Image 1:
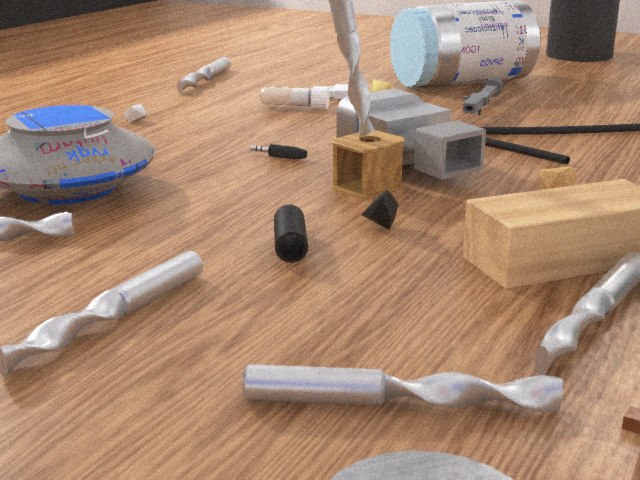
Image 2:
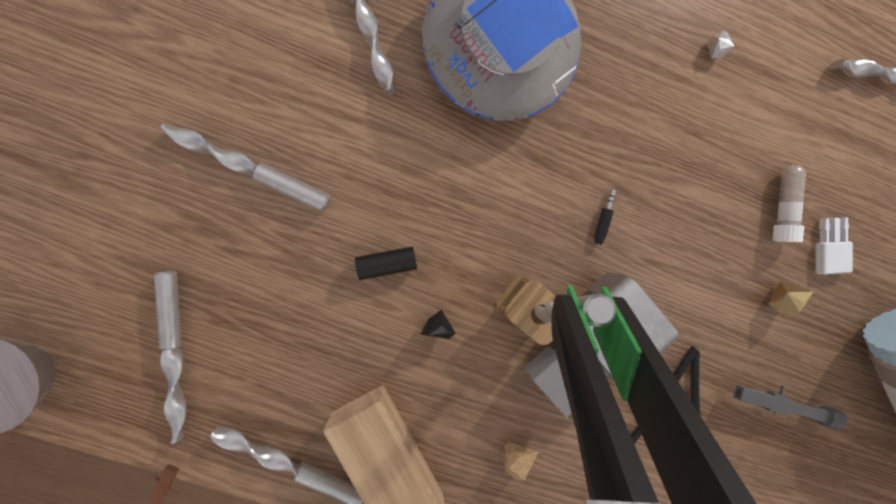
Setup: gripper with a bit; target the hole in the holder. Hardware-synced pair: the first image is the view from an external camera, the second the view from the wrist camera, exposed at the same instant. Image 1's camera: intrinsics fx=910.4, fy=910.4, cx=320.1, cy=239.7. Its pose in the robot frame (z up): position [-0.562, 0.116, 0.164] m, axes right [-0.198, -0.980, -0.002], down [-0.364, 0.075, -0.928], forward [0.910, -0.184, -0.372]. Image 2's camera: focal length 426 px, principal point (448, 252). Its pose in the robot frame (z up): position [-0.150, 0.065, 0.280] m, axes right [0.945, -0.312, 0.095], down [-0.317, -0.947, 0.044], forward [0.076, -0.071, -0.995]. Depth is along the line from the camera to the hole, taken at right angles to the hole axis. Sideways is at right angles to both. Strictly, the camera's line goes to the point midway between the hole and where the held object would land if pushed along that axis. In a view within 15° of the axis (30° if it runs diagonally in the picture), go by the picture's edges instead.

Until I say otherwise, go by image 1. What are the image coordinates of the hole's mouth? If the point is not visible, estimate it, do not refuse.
(370, 138)

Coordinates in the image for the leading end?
(366, 132)

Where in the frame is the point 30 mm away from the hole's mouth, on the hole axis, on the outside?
(371, 85)

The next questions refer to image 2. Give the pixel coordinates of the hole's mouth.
(541, 314)

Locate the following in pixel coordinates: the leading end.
(542, 312)

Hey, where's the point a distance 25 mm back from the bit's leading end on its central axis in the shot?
(551, 311)

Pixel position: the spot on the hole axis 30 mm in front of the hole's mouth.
(558, 325)

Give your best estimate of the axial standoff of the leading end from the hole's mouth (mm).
3

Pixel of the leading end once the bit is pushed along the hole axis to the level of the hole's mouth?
(540, 311)

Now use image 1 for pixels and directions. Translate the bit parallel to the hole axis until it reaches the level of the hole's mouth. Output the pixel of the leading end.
(366, 138)

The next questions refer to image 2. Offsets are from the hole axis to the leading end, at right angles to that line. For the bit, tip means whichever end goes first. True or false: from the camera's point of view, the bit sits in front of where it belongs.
True

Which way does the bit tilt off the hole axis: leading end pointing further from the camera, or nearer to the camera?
further

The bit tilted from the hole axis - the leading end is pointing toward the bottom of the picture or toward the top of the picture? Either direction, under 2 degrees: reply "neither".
down

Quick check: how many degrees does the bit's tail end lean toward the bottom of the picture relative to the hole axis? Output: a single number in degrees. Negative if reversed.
-6
